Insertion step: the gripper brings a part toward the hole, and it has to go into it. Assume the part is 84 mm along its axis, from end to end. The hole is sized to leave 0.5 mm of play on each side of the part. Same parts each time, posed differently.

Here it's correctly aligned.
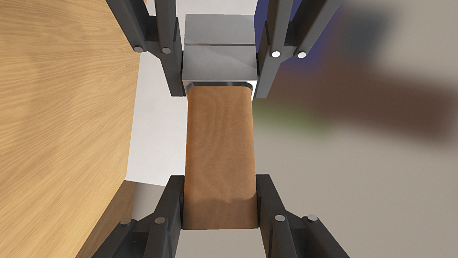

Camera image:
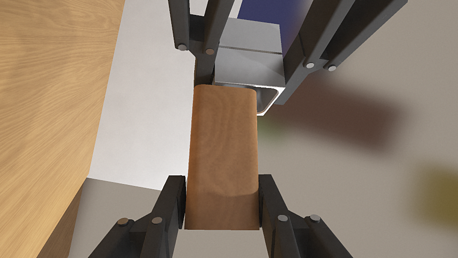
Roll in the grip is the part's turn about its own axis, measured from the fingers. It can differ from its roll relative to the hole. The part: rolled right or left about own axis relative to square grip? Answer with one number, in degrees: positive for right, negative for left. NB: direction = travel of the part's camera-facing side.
+7

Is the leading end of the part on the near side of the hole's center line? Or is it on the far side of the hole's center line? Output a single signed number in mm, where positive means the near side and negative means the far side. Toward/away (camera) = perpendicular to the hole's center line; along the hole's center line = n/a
+5

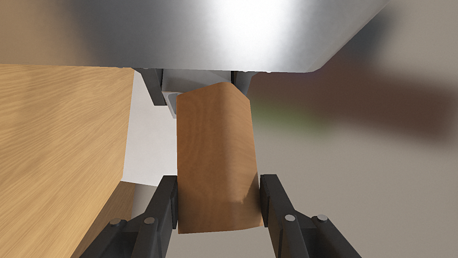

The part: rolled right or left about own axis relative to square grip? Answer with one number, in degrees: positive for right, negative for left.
-27

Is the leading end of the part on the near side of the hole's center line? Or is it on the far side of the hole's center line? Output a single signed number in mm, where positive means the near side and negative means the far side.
+19

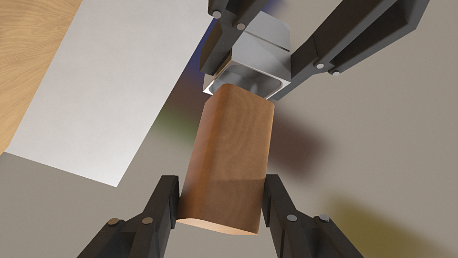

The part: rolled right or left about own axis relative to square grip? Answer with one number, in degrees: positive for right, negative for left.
+25

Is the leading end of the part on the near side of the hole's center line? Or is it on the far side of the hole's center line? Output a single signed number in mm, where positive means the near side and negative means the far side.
-3

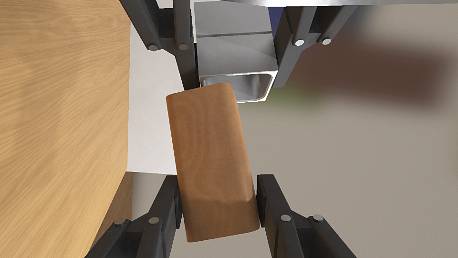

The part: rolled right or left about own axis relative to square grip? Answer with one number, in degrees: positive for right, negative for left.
-10

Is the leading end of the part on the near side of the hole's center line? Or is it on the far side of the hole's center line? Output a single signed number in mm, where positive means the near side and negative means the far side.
0

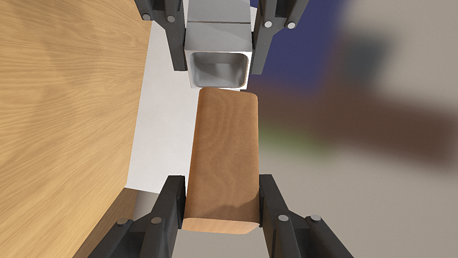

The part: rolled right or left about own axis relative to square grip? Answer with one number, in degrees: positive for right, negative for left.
+8

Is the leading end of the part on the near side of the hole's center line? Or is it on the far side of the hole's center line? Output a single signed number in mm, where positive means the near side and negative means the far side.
-4

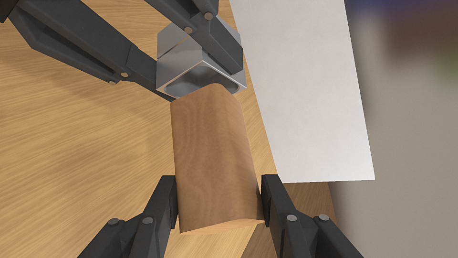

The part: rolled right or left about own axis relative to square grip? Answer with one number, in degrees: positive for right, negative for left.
-29

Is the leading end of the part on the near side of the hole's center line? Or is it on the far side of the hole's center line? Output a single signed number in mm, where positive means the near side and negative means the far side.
-2

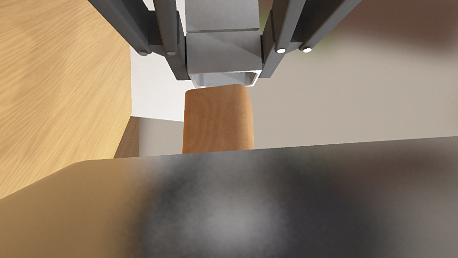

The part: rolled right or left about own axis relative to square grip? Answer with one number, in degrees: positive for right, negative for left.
-14
